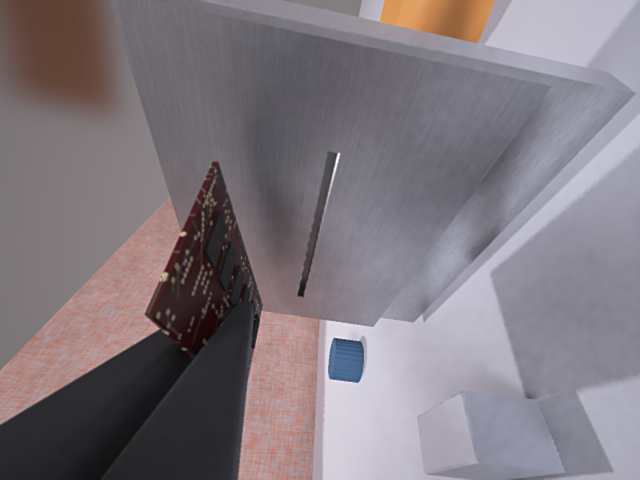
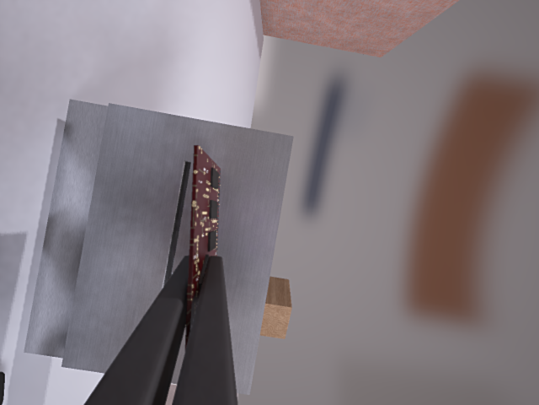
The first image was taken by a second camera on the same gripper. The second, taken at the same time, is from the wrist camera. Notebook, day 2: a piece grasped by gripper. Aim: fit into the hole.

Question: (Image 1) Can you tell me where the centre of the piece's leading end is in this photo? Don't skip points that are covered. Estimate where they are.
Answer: (245, 254)
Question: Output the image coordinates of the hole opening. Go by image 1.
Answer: (312, 245)
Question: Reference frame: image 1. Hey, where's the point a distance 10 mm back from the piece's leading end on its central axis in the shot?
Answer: (239, 276)
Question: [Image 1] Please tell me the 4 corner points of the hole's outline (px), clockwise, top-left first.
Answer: (327, 155), (337, 156), (303, 296), (297, 295)
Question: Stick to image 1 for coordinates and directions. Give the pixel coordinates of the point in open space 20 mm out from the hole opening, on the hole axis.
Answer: (307, 285)
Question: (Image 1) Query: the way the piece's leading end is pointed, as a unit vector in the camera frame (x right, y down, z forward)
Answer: [0.07, -0.79, 0.61]
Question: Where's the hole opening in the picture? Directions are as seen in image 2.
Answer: (173, 243)
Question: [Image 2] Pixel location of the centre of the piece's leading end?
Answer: (215, 255)
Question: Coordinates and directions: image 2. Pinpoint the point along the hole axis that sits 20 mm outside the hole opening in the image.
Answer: (158, 250)
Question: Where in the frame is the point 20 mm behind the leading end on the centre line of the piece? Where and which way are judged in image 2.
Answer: (207, 263)
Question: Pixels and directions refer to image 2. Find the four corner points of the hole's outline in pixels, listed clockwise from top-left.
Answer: (184, 162), (190, 163), (162, 325), (156, 324)
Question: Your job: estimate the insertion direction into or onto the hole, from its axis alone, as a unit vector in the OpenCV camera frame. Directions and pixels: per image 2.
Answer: [-0.03, 0.01, 1.00]
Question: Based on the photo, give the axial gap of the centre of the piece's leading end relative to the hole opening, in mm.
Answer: 11
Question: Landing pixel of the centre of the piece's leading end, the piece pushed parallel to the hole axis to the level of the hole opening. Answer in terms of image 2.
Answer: (219, 252)
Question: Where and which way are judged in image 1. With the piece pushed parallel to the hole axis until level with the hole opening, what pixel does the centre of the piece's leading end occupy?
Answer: (251, 234)
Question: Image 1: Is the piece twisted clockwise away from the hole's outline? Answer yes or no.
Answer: No
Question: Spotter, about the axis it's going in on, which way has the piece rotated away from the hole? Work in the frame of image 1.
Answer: Counterclockwise
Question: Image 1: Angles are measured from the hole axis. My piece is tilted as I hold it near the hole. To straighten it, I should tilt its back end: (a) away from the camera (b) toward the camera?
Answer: b
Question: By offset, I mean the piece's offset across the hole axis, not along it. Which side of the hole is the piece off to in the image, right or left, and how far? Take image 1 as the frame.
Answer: Left, 26 mm
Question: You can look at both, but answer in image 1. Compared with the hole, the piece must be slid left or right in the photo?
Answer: Right
